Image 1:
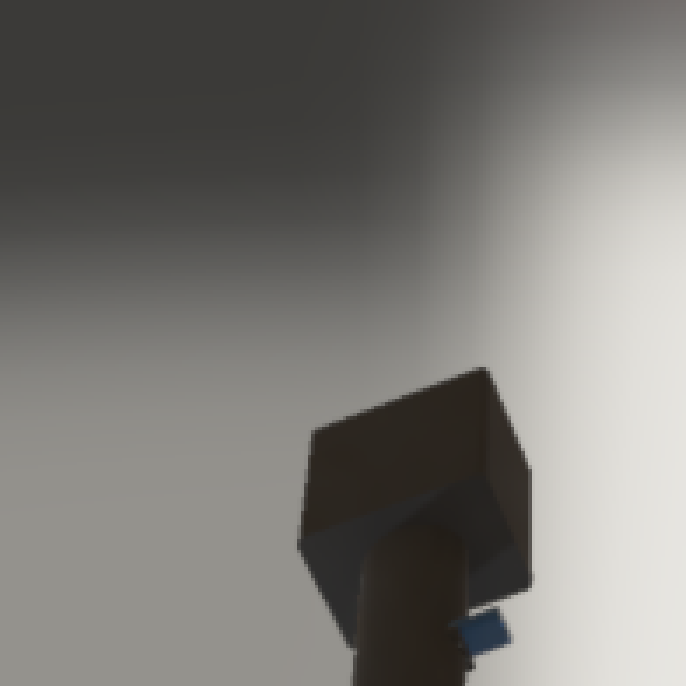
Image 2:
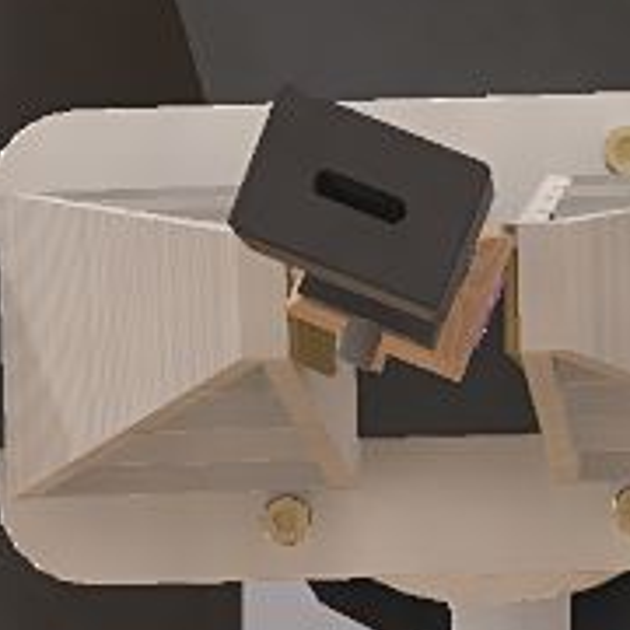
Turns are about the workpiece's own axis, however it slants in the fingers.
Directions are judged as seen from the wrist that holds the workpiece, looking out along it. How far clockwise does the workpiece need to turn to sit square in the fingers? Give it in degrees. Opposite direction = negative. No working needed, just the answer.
23.2
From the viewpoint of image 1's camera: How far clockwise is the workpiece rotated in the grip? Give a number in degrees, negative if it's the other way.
-23.2
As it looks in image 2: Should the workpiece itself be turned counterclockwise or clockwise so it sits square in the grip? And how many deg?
counterclockwise, 23.2°
